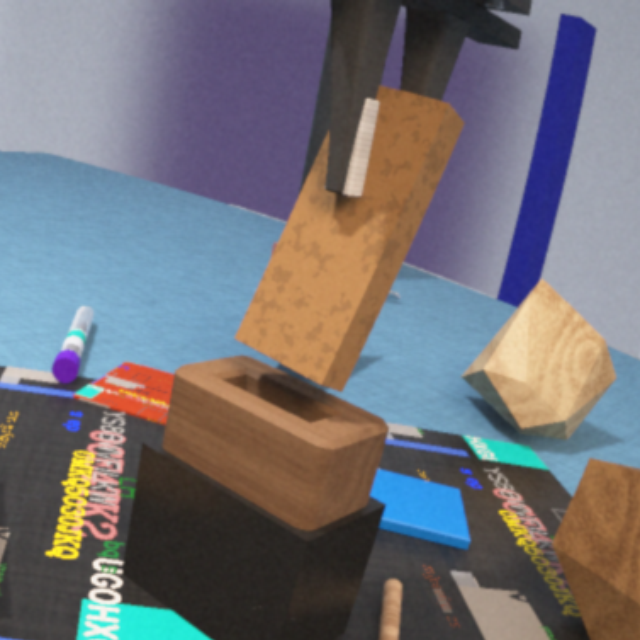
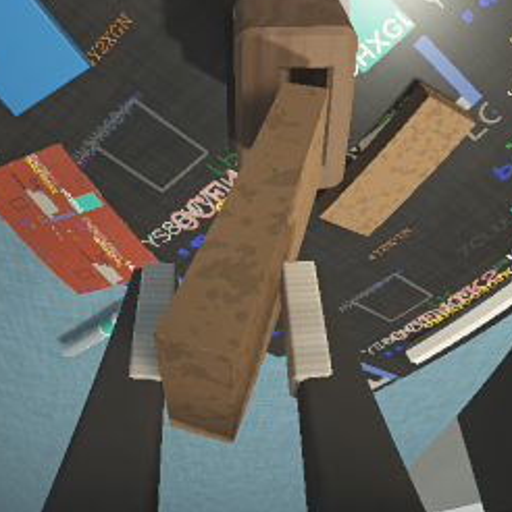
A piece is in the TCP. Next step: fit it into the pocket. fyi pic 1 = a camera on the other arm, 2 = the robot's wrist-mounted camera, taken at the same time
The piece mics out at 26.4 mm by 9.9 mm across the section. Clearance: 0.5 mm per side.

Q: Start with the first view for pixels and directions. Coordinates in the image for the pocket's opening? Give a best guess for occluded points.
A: (276, 393)

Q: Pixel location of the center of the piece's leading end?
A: (287, 364)

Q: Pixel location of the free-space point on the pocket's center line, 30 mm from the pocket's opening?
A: (303, 267)

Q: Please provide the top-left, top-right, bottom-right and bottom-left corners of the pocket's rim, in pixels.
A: (217, 375), (247, 369), (336, 412), (309, 420)

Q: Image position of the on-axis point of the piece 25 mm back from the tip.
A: (333, 265)

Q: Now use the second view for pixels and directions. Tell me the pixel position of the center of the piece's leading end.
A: (302, 136)

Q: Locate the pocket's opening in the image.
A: (302, 120)

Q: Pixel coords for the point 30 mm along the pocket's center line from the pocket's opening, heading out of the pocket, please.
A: (321, 207)

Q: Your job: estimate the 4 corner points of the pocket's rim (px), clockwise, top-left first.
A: (281, 71), (328, 70), (320, 163), (278, 165)

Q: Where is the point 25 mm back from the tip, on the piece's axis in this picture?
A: (276, 205)

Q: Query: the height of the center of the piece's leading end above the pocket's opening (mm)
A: 7.1 mm

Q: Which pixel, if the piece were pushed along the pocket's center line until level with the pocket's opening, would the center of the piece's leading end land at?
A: (298, 118)

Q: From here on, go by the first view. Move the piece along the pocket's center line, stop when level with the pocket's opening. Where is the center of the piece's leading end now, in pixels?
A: (280, 393)

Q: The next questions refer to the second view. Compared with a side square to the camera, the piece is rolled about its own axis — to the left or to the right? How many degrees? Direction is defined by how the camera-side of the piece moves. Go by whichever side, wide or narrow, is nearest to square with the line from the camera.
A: left, 12°

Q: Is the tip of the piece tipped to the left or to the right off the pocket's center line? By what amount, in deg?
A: right, 17°

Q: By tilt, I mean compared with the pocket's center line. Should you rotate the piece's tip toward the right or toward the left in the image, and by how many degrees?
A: Toward the left, 17°

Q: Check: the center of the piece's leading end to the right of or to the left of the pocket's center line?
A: left

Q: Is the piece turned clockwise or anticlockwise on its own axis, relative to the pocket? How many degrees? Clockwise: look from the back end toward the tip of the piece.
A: clockwise, 1°

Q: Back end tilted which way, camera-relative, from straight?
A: Toward the camera.

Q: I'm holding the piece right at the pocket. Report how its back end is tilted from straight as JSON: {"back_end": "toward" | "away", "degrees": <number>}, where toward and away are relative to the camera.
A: {"back_end": "toward", "degrees": 7}
